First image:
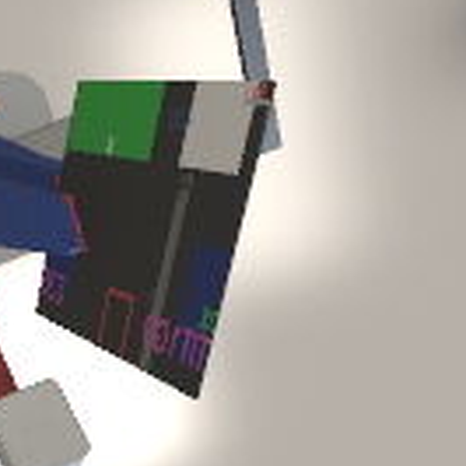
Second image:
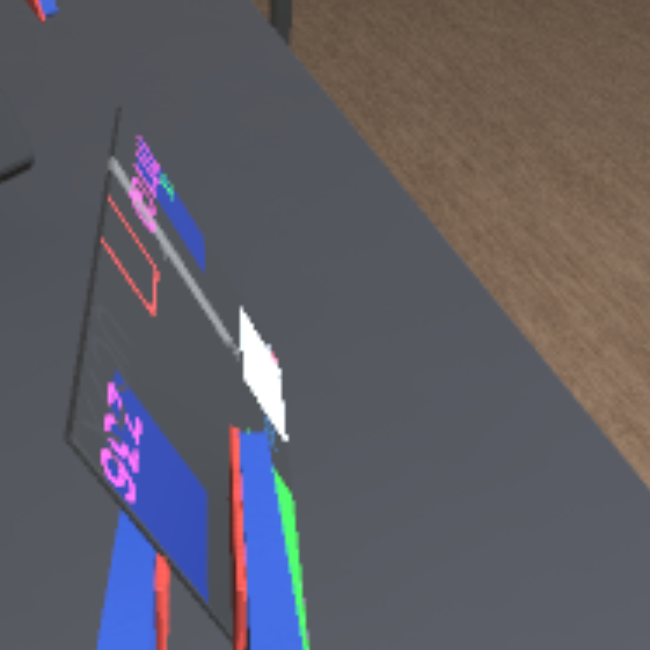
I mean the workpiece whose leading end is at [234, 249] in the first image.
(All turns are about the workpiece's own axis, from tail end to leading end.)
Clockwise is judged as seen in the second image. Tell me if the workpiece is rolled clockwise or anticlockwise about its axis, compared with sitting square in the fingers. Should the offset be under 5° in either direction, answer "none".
Anticlockwise
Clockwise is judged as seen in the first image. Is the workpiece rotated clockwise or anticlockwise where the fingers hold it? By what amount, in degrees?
29.7° clockwise
